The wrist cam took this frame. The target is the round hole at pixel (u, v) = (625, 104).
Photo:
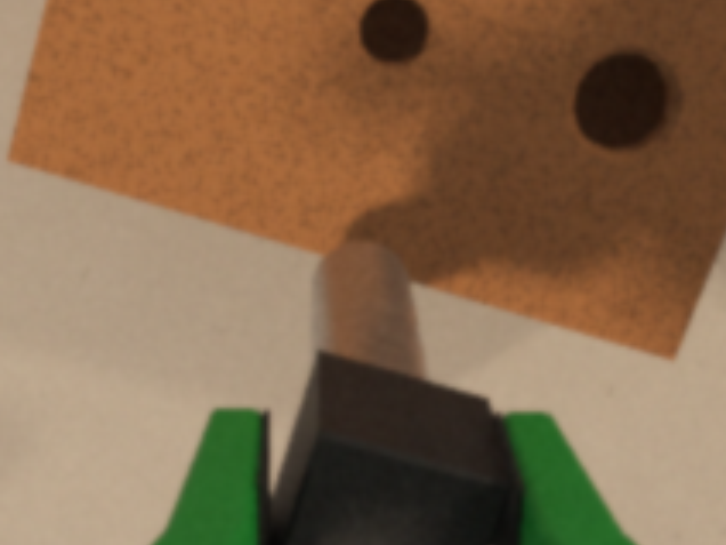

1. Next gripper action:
Shift the gripped peg 38.1 mm to the right and 23.0 mm toward the top of the picture. Then push it straight in.

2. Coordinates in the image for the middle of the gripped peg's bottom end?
[360, 289]

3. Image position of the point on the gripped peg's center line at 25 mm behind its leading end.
[366, 349]

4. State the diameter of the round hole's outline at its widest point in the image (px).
104

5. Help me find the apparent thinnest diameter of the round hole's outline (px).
96

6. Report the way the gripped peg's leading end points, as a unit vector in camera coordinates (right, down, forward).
[-0.01, -0.34, 0.94]

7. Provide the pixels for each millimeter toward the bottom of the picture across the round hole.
7.1

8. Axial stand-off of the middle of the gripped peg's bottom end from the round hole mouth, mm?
13.8 mm

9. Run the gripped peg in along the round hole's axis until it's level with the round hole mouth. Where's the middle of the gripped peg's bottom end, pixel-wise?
[356, 263]

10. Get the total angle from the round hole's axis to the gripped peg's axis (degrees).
1.5
